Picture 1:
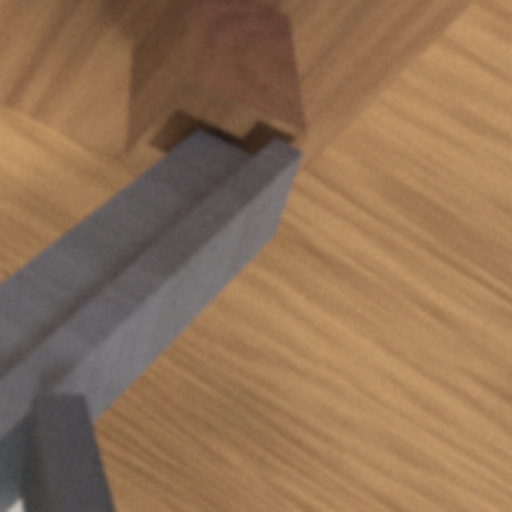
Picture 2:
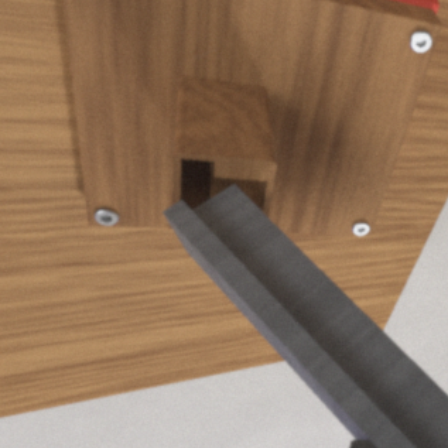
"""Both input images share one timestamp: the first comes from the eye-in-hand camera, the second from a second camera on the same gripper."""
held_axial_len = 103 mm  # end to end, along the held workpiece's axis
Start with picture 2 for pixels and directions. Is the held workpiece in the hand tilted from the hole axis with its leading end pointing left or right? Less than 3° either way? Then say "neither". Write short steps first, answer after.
Leading end at (207, 212)
50 mm back along its center line: (338, 349)
If it were straight, that would be at (206, 393)
The difference has a component of 135.2 px right
At about 5.14 px/mm, that's 135.2 / 5.14 = 26.3 mm
Its rear end leans asin(26.3 / 50) = 32° that way, so its leading end points left
Final answer: left

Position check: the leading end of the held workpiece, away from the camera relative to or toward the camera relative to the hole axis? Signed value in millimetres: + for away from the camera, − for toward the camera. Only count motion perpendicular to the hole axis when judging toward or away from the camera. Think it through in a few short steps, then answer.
Picture 2: leading end at (207, 212), hole at (224, 193)
Picture 1: leading end at (239, 170), hole at (212, 149)
Let g be the gap along the axis, d the offset away from picture 2's camera, and s the offset to the right in picture 2
s ≈ -3.8 mm
In picture 2 it looks 4.9 mm out along the axis: 0.66 g + 0.75 d + 0.01 s = 4.9
In picture 1 it looks 3.6 mm out along the axis: 0.68 g - 0.64 d - 0.36 s = 3.6
Solving: g = 5.2 mm, d = 2.0 mm
Final answer: 2.0

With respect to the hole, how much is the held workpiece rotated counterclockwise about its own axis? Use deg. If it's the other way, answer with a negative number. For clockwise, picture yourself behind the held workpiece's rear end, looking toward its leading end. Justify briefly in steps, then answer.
Across its leading end, its midline runs from (175, 233) to (238, 193)
Matched to the hole, that would run from (173, 224) to (239, 202)
So it's rolled about 21° counterclockwise
Final answer: 21
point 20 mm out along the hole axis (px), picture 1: (215, 233)
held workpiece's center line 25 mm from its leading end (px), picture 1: (167, 234)
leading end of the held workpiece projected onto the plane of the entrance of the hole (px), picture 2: (207, 198)
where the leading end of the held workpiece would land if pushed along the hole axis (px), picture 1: (238, 150)
